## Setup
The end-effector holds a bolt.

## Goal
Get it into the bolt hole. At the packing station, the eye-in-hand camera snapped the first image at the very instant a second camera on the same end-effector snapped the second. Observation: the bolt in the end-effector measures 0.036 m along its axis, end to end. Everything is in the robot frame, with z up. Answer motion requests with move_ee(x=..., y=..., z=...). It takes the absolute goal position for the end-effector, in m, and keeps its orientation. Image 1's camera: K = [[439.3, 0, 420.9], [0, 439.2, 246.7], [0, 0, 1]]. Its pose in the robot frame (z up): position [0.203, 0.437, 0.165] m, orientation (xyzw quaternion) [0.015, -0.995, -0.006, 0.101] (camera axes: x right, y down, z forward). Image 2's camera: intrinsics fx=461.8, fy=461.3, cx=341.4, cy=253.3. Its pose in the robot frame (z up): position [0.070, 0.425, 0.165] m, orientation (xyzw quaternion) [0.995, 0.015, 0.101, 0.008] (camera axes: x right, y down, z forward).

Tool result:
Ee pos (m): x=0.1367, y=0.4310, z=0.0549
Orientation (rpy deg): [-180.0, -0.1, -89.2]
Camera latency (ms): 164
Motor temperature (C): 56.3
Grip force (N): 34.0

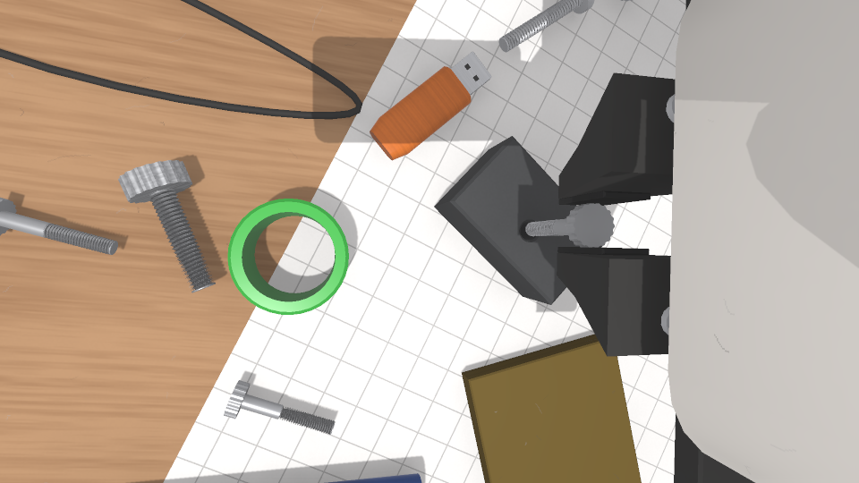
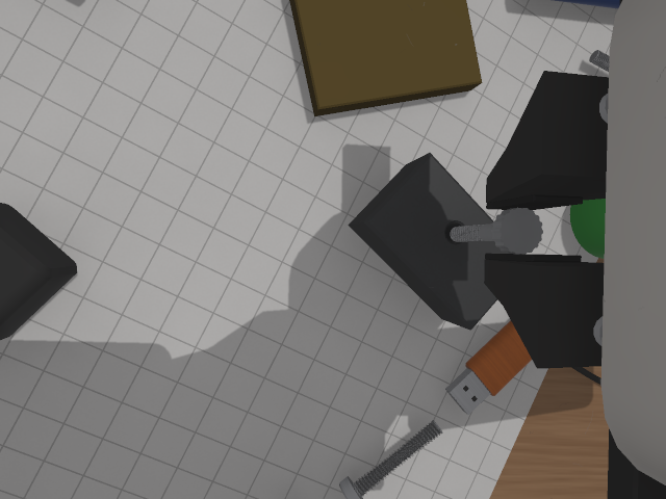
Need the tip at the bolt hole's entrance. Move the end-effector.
move_ee(x=0.1369, y=0.4316, z=0.0538)
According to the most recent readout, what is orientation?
[-180.0, -0.1, -89.2]
